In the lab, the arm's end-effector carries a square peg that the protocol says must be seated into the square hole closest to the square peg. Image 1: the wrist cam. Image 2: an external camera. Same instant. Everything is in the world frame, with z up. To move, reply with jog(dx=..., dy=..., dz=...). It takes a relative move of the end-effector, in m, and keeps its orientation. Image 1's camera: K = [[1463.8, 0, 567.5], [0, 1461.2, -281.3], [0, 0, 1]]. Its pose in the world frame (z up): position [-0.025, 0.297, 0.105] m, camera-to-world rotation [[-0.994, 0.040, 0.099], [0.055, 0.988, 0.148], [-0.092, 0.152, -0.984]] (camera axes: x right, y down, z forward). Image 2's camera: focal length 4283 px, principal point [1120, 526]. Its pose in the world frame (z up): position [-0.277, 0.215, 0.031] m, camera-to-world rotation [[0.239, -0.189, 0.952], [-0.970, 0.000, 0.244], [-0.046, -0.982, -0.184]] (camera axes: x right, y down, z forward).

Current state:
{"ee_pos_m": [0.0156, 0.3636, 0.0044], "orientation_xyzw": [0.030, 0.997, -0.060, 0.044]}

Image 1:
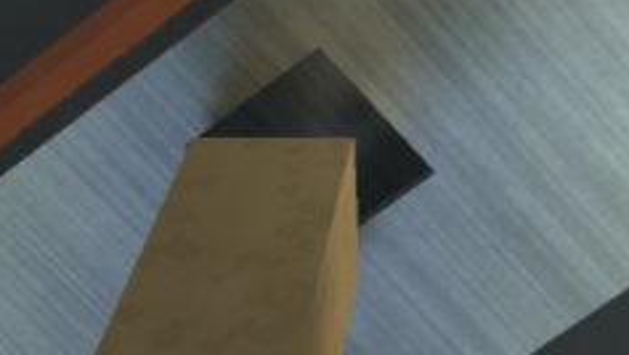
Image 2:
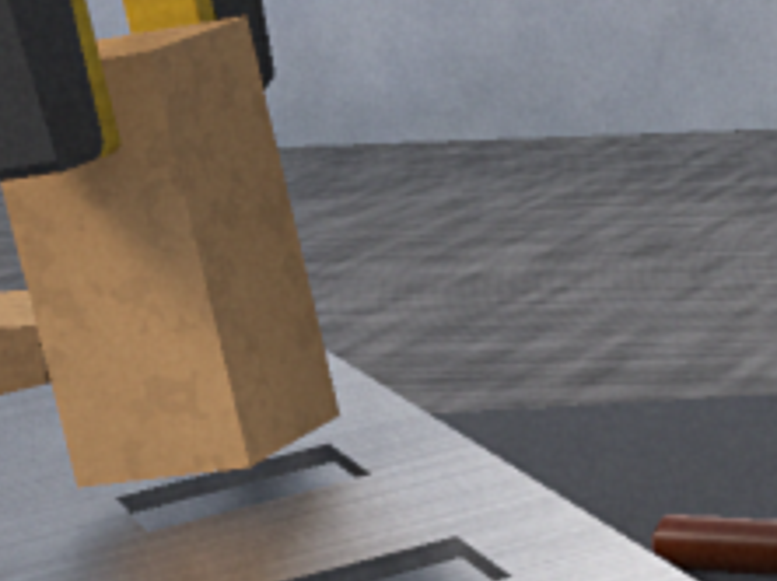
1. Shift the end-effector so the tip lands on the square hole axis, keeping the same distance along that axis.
jog(dx=-0.0030, dy=-0.0034, dz=0.0002)
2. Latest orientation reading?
[0.030, 0.997, -0.060, 0.044]
